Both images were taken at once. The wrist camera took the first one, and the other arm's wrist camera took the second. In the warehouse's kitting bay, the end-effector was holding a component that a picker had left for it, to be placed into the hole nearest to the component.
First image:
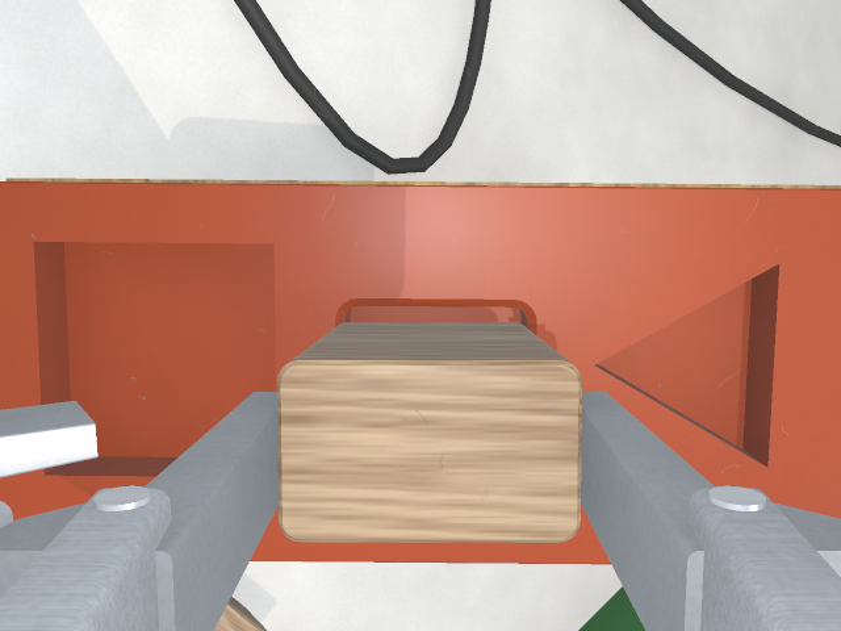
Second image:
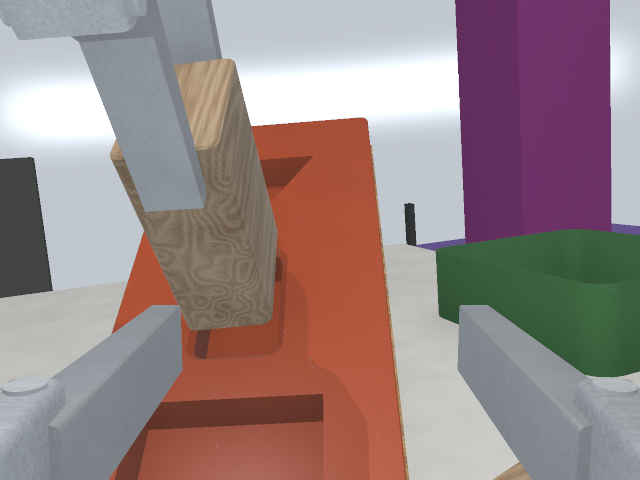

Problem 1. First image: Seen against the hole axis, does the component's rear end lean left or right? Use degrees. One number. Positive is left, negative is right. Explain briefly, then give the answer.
Leading end at (430, 380)
50 mm back along its center line: (429, 432)
If it were straight, that would be at (431, 445)
The difference has a component of 1.0 px left
At about 6.54 px/mm, that's 1.0 / 6.54 = 0.2 mm
Its rear end leans asin(0.2 / 50) = 0° that way
Final answer: 0
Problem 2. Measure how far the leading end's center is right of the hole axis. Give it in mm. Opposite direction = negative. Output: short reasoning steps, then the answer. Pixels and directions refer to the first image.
Leading end at (430, 380), hole at (435, 364)
Gap along the axis ≈ 12.7 mm
Pushed straight in, it lands at (430, 369)
Its miss has a component of 4.6 px left
Scale that way ≈ 4.3 px/mm
Offset = 4.6 / 4.3 = 1.1 mm
Final answer: -1.1
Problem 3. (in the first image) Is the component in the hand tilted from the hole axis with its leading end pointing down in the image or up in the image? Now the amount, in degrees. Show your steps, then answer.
Leading end at (430, 380)
50 mm back along its center line: (429, 432)
If it were straight, that would be at (431, 445)
The difference has a component of 13.4 px up in the image
At about 6.38 px/mm, that's 13.4 / 6.38 = 2.1 mm
Its rear end leans asin(2.1 / 50) = 2° that way, so its leading end points down in the image
Final answer: Down, 2°
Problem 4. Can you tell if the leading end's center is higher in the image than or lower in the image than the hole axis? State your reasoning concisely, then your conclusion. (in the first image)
Leading end at (430, 380), hole at (435, 364)
Gap along the axis ≈ 12.7 mm
Pushed straight in, it lands at (430, 369)
Its miss has a component of 5.1 px down in the image
Scale that way ≈ 4.24 px/mm
Offset = 5.1 / 4.24 = 1.2 mm
Final answer: Lower
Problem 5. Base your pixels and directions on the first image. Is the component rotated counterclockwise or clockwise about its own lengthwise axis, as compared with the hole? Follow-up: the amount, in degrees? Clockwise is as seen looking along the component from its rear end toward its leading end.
Counterclockwise, 1°
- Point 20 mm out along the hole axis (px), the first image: (436, 381)
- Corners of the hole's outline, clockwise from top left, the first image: (343, 306), (528, 308), (526, 420), (343, 418)
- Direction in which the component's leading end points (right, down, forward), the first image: [0.00, -0.07, 1.00]
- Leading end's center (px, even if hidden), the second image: (235, 275)
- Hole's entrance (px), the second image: (239, 300)
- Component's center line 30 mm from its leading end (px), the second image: (211, 203)
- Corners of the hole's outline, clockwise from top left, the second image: (209, 257), (282, 252), (276, 350), (190, 355)
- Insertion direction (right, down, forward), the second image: [0.09, 0.72, 0.68]
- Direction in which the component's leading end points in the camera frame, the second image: [0.13, 0.72, 0.68]
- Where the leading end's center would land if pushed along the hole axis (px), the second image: (243, 302)
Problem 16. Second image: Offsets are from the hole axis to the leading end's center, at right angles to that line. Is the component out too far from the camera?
No
